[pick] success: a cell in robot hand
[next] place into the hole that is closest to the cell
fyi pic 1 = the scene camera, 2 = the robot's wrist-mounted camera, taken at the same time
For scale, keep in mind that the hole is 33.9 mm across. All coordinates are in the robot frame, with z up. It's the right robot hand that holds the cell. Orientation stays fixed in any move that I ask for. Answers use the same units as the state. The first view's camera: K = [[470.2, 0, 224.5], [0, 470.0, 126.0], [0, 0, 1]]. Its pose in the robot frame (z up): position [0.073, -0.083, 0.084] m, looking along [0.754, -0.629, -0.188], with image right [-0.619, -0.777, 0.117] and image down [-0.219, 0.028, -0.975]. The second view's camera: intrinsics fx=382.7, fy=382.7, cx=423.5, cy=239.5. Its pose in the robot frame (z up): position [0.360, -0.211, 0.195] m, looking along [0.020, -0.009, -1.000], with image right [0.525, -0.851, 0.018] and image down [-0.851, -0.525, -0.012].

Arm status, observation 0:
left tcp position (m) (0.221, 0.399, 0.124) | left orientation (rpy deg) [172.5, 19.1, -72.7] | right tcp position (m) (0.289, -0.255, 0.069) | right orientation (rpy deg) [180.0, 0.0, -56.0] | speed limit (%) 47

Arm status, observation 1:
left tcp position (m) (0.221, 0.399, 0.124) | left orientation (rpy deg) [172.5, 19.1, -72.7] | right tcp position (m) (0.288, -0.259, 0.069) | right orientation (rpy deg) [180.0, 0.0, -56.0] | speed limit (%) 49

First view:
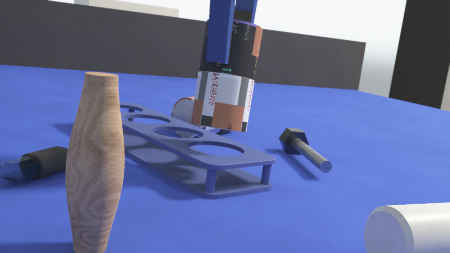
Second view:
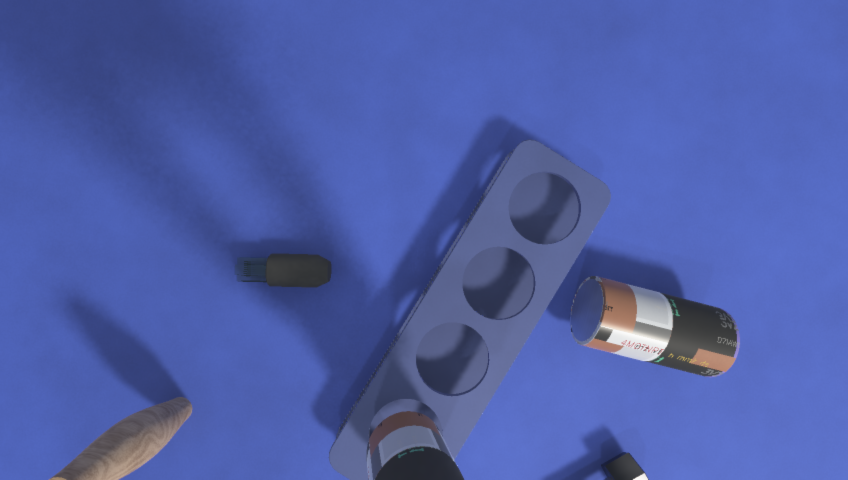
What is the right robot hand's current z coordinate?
0.069 m
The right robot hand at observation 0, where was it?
(0.289, -0.255, 0.069)
